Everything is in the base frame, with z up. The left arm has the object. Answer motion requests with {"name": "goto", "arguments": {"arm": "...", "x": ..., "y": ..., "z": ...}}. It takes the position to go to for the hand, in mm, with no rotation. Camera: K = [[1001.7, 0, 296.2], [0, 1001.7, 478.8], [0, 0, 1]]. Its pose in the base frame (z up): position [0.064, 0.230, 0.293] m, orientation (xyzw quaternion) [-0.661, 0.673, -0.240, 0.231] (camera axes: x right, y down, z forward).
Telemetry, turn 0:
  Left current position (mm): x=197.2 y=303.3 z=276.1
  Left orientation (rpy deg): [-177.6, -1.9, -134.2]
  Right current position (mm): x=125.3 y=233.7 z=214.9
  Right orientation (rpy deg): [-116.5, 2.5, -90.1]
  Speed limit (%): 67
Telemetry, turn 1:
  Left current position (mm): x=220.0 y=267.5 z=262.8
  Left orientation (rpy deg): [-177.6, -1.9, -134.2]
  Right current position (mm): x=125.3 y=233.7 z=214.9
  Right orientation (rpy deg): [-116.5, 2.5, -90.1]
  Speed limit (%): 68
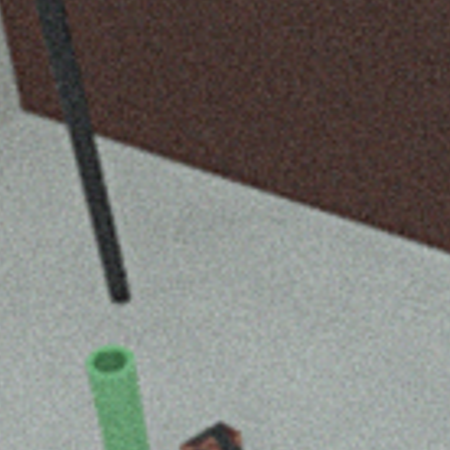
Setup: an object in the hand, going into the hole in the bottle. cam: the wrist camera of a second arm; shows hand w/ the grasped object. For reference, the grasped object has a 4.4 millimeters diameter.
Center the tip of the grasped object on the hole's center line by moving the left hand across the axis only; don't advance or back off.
{"name": "goto", "arguments": {"arm": "left", "x": 214.3, "y": 270.8, "z": 262.8}}
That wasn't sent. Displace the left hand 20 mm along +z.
{"name": "goto", "arguments": {"arm": "left", "x": 220.0, "y": 267.5, "z": 282.8}}
